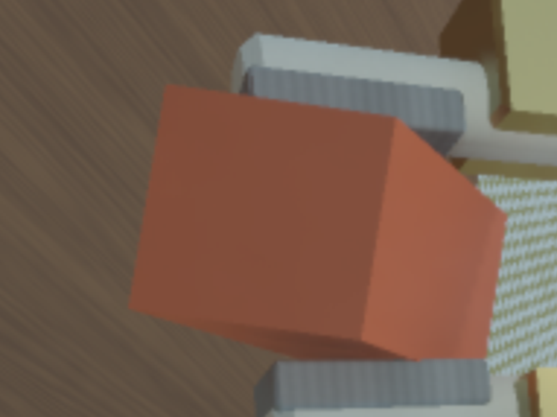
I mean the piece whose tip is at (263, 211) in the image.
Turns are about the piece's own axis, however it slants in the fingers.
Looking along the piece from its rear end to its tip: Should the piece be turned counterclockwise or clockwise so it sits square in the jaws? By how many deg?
clockwise, 14°
